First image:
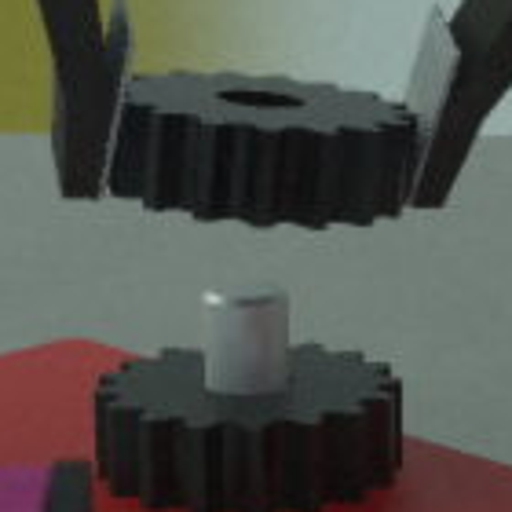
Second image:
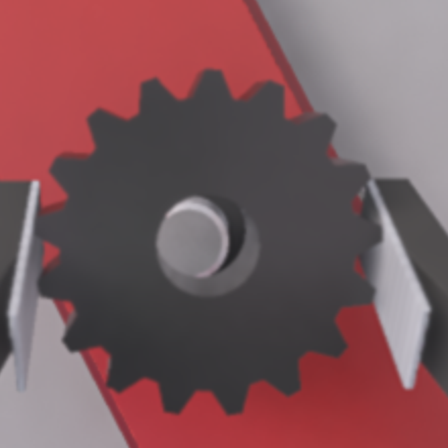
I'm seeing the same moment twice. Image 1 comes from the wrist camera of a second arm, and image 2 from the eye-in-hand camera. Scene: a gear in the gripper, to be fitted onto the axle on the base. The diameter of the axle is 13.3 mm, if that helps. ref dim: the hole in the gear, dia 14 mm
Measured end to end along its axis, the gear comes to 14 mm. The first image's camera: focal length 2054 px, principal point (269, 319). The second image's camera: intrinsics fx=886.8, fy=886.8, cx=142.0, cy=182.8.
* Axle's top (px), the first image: (245, 289)
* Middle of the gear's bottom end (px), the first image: (252, 190)
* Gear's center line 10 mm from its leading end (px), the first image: (258, 126)
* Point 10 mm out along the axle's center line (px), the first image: (243, 225)
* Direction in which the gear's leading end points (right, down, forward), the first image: [-0.09, 0.96, 0.28]
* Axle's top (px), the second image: (188, 242)
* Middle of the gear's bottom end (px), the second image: (200, 231)
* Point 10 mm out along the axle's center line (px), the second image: (186, 249)
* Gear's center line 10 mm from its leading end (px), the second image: (205, 241)
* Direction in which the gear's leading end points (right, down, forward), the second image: [-0.01, -0.09, 1.00]
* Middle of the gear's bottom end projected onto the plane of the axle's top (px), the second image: (202, 223)
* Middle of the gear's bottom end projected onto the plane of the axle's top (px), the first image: (254, 283)
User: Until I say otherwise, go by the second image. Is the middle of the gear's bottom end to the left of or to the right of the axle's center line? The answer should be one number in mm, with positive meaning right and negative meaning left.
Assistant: +2.4
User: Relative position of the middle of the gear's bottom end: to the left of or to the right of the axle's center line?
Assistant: Right
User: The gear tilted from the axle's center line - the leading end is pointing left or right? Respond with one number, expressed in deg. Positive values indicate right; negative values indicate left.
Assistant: -6
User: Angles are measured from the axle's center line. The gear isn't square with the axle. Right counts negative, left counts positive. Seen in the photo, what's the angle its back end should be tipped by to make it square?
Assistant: 6°
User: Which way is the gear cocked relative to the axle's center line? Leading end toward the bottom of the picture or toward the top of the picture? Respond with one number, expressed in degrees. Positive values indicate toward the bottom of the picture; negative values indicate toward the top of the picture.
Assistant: -3
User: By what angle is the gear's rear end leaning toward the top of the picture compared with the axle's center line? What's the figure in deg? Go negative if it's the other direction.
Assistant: -3
